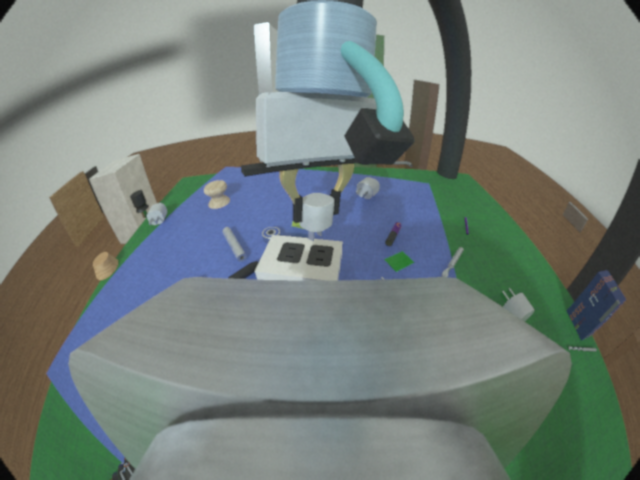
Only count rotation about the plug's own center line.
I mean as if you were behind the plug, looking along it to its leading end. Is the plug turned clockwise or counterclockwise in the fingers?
Counterclockwise
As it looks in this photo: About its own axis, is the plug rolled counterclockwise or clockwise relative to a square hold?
Counterclockwise
